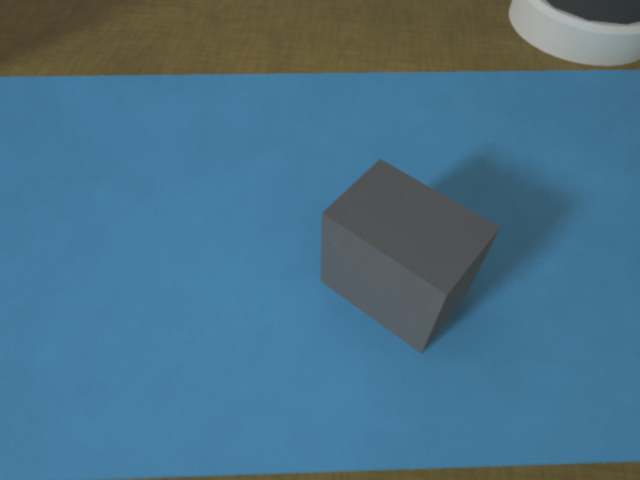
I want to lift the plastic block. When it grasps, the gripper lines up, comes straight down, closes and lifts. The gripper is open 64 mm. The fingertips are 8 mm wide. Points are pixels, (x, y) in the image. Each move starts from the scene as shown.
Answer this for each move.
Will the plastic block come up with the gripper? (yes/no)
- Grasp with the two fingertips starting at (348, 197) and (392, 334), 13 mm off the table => no
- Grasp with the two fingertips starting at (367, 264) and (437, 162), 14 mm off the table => no
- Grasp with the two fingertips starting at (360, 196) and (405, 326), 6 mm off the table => no
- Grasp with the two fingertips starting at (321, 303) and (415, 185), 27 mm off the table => yes
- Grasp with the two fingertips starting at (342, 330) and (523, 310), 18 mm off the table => no
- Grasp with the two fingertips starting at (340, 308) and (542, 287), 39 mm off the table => no
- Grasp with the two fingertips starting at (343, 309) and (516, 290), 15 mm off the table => no
